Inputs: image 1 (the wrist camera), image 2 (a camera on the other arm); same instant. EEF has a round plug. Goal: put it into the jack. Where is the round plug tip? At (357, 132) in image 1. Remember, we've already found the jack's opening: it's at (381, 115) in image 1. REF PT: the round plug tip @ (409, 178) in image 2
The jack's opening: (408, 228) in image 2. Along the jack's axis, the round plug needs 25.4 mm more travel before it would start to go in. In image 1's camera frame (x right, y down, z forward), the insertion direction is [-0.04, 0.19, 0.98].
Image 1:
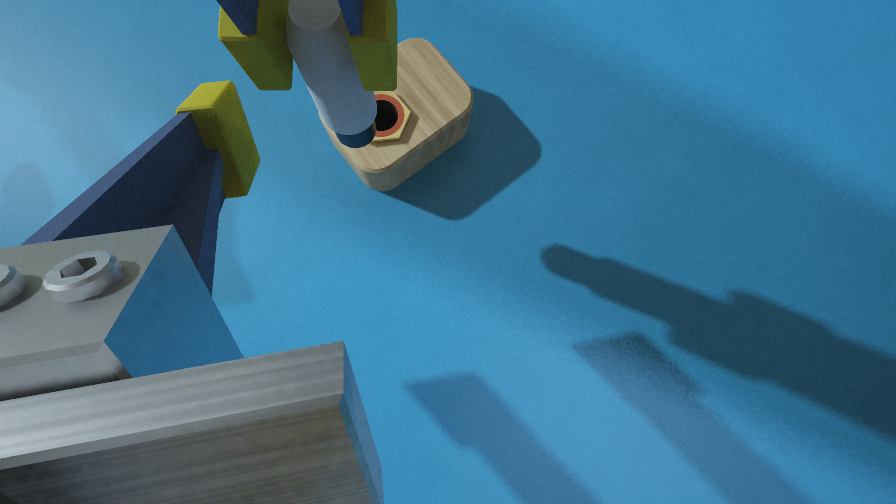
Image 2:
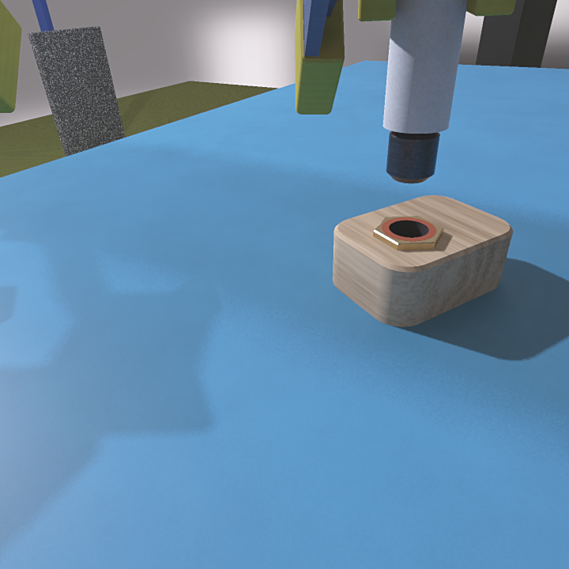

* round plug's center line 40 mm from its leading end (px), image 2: (428, 9)
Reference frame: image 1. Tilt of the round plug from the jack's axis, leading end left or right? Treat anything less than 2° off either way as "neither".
neither
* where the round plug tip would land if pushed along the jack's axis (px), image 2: (399, 257)
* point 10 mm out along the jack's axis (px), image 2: (412, 201)
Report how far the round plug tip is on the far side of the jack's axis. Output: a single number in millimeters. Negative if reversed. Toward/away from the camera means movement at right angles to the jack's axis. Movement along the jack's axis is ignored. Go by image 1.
-18.1
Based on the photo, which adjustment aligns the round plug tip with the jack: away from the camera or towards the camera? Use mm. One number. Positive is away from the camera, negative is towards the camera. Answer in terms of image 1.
18.1
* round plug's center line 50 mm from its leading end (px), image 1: (317, 16)
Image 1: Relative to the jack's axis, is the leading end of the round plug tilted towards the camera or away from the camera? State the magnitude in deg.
towards, 2°
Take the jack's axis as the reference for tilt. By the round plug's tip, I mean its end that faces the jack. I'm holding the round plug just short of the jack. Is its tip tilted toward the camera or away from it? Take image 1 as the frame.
Toward the camera.
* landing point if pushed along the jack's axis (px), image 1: (368, 163)
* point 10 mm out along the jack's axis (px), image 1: (377, 101)
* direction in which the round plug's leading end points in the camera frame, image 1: [-0.04, 0.22, 0.97]
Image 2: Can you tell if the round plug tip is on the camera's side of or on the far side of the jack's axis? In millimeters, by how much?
camera's side, 20.6 mm
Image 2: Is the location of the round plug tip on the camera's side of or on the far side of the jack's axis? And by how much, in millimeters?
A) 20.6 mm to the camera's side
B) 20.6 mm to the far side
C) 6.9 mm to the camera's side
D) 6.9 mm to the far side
A
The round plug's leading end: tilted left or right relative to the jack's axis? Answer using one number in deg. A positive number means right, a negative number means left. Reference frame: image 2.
0
